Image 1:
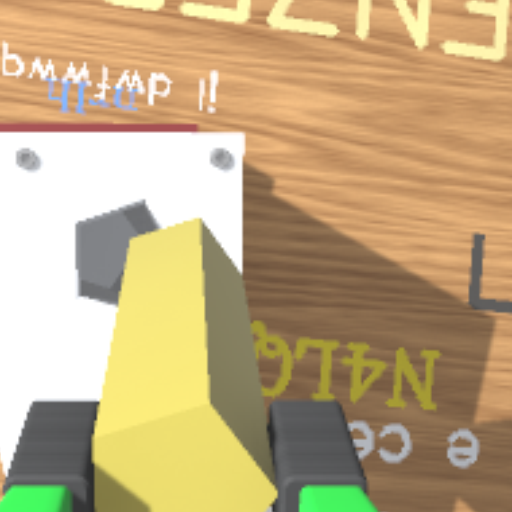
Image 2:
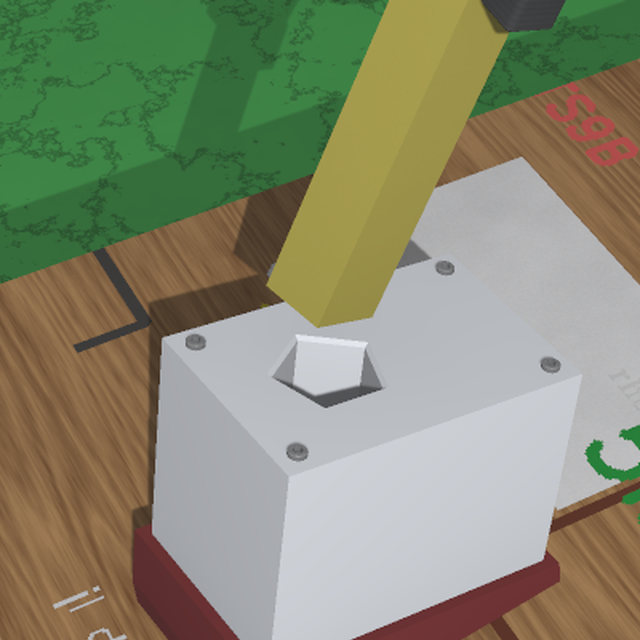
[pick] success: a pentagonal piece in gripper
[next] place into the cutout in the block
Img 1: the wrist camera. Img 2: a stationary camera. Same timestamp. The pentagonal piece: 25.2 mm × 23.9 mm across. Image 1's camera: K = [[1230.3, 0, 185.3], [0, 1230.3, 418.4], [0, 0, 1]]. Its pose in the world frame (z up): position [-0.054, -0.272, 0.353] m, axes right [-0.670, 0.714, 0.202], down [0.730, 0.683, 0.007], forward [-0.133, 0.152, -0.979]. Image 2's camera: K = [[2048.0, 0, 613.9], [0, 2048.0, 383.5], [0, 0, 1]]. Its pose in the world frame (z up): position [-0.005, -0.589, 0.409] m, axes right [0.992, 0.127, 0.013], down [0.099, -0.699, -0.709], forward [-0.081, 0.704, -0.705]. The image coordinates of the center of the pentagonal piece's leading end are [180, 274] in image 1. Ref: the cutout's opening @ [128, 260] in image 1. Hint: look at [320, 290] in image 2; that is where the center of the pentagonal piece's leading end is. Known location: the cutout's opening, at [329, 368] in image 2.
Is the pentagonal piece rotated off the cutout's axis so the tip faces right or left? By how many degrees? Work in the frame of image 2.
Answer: left, 14 degrees
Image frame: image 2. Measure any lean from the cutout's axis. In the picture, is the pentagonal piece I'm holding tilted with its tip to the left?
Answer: Yes
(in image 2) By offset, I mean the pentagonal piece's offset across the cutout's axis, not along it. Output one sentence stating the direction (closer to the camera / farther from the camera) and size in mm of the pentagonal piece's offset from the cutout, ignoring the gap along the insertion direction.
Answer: The pentagonal piece is 8.1 mm farther from the camera.
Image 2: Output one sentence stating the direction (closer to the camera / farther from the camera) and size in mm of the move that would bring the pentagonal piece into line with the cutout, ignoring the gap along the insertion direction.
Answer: Move it 8.1 mm closer to the camera.
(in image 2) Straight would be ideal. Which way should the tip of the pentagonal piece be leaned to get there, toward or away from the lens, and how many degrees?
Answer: Toward the lens, 4°
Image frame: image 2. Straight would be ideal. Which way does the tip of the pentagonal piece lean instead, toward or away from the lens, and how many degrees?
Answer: Away from the lens, 4°
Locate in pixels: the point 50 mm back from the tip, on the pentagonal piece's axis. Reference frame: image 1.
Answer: [179, 345]
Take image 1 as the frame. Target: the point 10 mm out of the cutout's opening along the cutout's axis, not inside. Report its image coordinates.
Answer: [135, 264]
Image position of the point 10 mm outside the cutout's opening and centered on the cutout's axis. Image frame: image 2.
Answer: [333, 334]
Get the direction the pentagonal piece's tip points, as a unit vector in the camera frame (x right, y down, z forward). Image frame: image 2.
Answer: [-0.41, 0.68, 0.60]
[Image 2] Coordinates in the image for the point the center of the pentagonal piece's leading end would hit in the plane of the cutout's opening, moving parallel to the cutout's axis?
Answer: [314, 345]
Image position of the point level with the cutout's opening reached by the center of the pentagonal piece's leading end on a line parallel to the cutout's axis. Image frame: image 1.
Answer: [166, 267]
